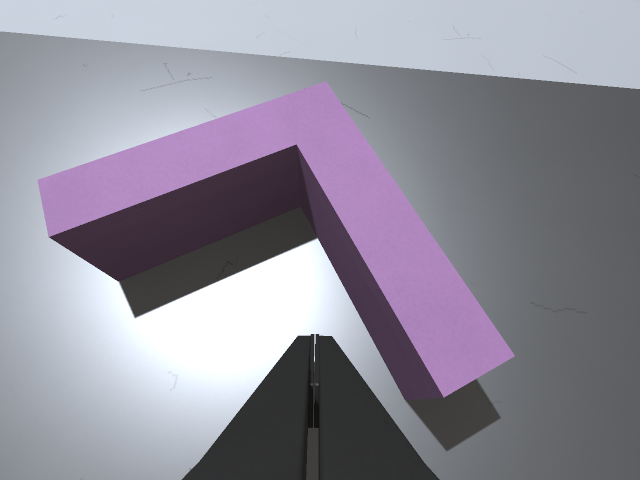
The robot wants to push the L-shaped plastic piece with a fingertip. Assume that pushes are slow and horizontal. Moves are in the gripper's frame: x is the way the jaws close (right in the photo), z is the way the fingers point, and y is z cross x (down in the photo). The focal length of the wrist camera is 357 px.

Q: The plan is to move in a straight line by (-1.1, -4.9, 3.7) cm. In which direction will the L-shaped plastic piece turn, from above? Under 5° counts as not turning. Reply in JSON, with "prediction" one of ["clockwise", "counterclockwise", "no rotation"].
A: {"prediction": "no rotation"}

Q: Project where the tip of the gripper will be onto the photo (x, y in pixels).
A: (284, 157)

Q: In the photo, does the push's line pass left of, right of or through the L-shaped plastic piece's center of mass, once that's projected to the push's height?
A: Through it

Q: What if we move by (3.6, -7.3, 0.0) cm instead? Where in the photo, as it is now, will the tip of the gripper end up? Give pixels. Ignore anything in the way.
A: (487, 46)
